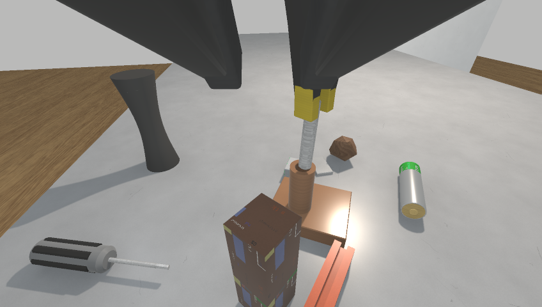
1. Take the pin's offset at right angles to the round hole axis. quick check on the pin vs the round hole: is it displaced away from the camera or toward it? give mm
toward the camera, 5.6 mm
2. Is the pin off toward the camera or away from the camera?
toward the camera
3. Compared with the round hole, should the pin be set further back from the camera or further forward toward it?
Further back
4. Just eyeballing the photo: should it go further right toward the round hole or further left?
It should go further left.
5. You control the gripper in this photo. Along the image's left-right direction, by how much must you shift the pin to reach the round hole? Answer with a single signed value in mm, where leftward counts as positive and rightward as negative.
+1.6 mm
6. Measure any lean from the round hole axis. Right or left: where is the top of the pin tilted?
right
